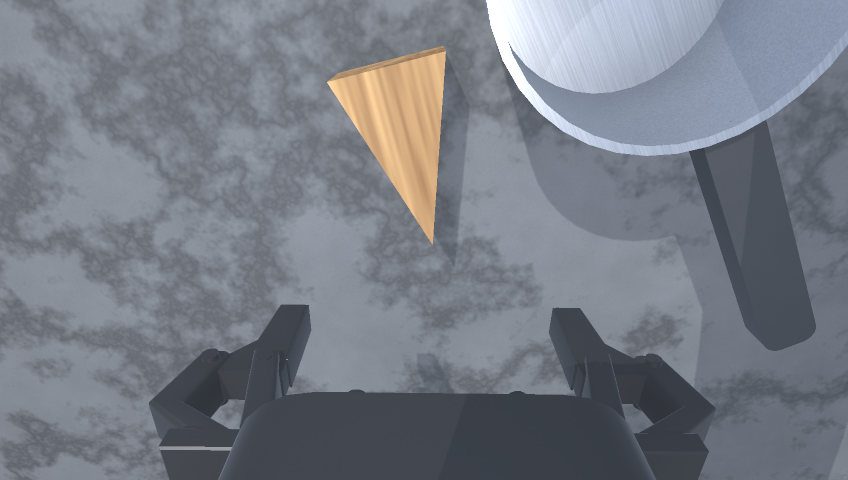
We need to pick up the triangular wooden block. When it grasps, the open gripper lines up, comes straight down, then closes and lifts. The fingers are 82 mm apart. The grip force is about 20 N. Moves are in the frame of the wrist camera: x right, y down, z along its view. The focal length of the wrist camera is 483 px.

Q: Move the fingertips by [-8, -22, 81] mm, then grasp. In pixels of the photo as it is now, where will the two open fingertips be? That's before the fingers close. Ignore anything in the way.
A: [331, 248] and [492, 250]

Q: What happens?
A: The fingers miss it, and close on air.

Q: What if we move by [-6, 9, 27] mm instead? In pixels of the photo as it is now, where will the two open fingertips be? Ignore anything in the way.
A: [311, 328] and [518, 331]

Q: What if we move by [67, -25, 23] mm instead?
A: [495, 243] and [706, 246]

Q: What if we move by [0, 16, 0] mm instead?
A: [310, 364] and [550, 367]

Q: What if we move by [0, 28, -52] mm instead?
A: [257, 476] and [609, 479]

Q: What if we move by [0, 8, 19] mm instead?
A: [322, 329] and [537, 331]

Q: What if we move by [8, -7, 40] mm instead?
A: [351, 286] and [544, 288]

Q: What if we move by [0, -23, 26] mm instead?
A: [325, 248] and [533, 251]
